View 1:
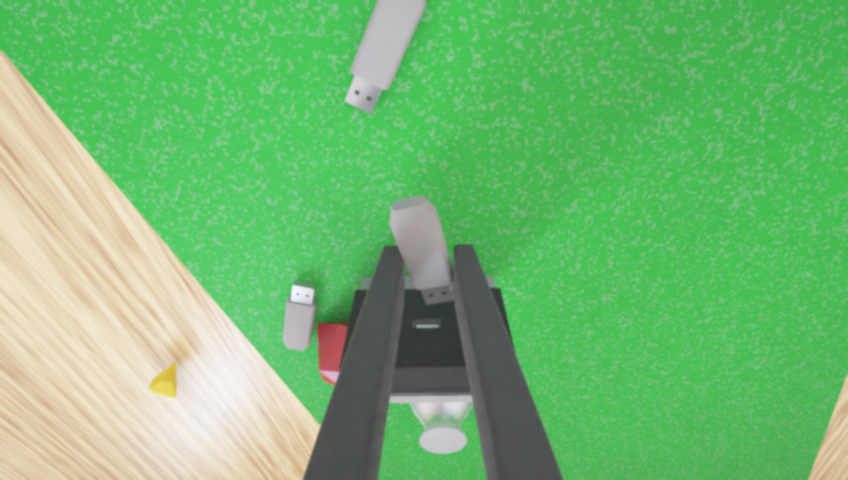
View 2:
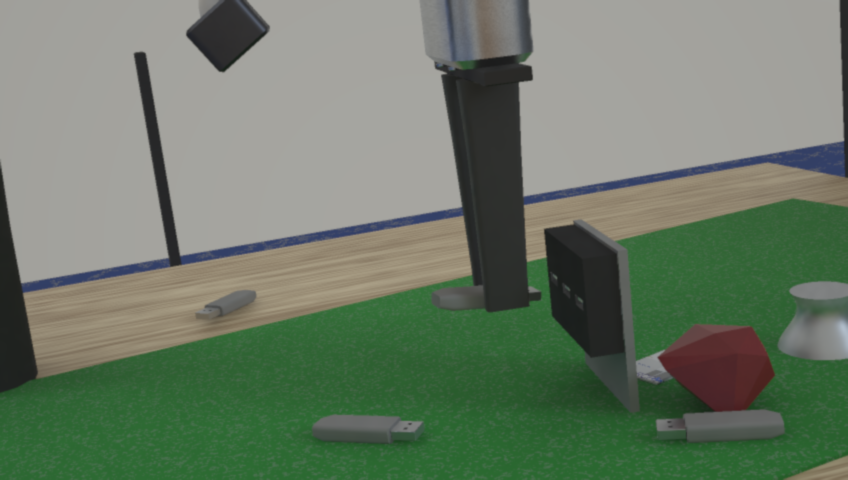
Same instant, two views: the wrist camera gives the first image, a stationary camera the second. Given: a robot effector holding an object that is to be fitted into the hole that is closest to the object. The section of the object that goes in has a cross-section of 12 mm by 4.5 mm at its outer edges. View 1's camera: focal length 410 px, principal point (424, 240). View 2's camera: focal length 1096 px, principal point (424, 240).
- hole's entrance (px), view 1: (427, 323)
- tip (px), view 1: (439, 298)
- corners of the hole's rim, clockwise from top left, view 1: (413, 319), (441, 319), (441, 327), (413, 327)
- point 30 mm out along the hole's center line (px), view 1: (426, 269)
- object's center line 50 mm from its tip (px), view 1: (409, 207)
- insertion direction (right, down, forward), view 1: [0.02, 0.83, 0.56]
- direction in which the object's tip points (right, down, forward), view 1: [0.23, 0.72, 0.66]
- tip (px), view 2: (536, 293)
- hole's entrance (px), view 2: (566, 290)
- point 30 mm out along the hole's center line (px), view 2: (505, 299)
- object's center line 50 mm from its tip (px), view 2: (439, 299)
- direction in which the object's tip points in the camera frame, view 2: [0.94, -0.05, 0.34]
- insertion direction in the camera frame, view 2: [0.98, -0.14, 0.11]
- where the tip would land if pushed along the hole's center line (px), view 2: (563, 289)
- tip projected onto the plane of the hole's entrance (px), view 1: (439, 321)
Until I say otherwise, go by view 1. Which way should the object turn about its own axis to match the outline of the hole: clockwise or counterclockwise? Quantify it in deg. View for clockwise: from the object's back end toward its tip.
0.0°
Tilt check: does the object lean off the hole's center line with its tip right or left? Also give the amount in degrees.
right, 12.1°
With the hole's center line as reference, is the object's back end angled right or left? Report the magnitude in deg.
left, 12.1°
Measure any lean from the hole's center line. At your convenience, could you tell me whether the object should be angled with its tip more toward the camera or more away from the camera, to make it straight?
Toward
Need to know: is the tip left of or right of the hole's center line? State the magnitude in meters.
right, 0.005 m
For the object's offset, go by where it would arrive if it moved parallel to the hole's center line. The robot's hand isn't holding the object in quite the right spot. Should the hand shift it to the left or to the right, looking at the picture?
It should shift it to the left.
